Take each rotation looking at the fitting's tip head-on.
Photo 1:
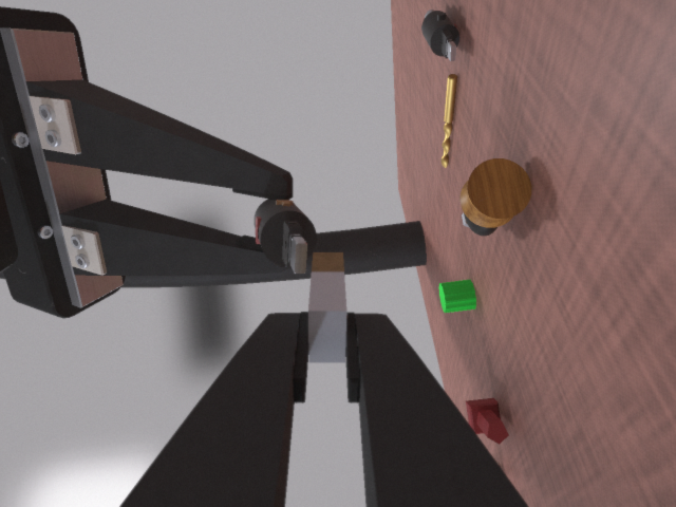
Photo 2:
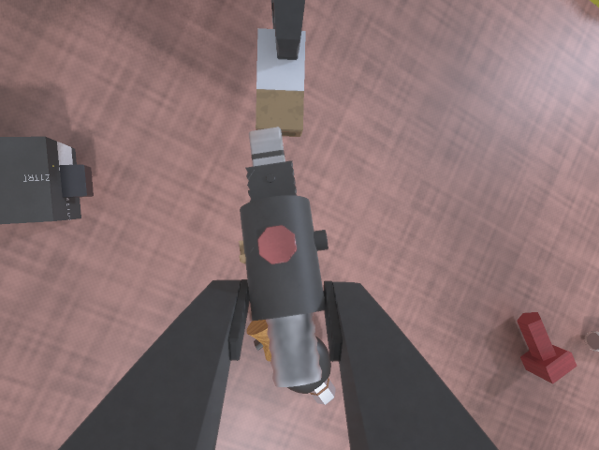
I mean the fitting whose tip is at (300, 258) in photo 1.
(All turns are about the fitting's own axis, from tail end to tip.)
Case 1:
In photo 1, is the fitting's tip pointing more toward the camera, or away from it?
Toward
